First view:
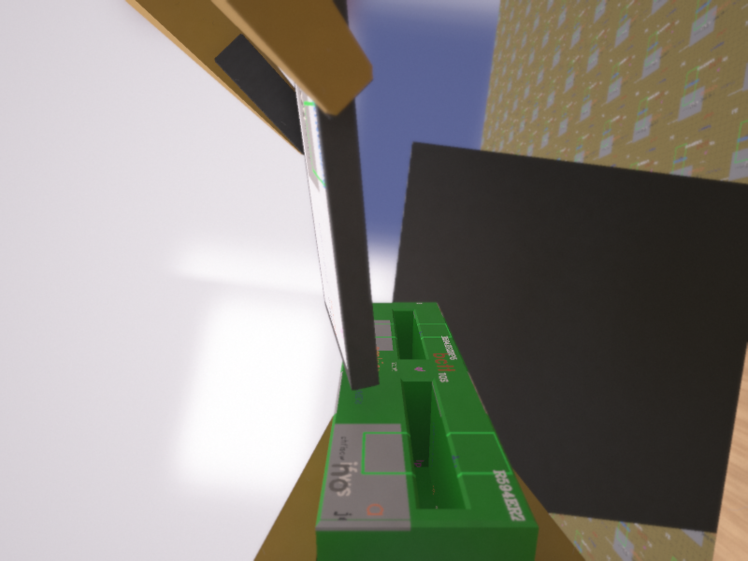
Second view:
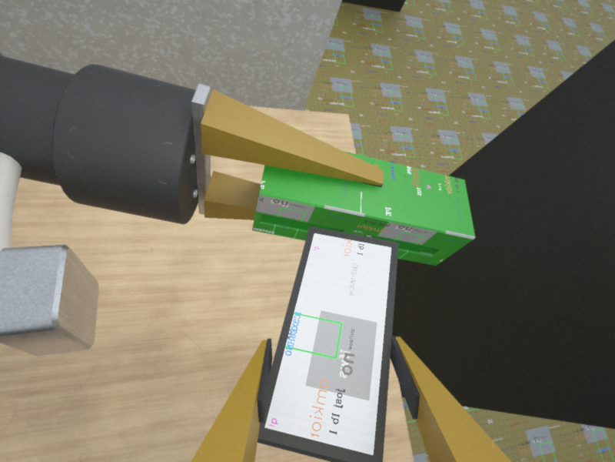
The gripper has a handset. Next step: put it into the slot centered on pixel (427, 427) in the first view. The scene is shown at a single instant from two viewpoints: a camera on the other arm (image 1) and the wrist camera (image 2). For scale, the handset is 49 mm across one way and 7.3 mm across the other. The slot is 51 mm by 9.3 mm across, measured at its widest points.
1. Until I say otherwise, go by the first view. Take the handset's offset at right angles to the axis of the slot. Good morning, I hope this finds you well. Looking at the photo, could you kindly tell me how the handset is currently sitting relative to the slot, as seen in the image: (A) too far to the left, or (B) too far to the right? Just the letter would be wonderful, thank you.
A

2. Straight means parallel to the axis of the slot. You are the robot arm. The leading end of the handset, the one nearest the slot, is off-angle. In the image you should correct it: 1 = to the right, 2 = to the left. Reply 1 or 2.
2

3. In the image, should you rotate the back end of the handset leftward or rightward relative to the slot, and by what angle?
Rightward, 4°

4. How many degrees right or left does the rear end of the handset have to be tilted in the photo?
4° right.

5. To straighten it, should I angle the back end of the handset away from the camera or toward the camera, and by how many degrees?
Away from the camera, 9 degrees

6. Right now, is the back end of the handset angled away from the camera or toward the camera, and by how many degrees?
Toward the camera, 9 degrees

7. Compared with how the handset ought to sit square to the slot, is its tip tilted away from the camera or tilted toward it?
Away from the camera

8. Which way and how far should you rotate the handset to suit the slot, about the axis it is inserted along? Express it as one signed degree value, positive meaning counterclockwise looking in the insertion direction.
-14°

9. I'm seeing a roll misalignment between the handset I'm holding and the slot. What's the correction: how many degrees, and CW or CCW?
14° CW

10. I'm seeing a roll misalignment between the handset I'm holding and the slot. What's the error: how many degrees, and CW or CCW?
14° CCW

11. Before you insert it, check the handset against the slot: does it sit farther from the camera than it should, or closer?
Farther

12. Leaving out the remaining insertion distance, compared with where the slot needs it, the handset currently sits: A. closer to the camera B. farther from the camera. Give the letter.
B
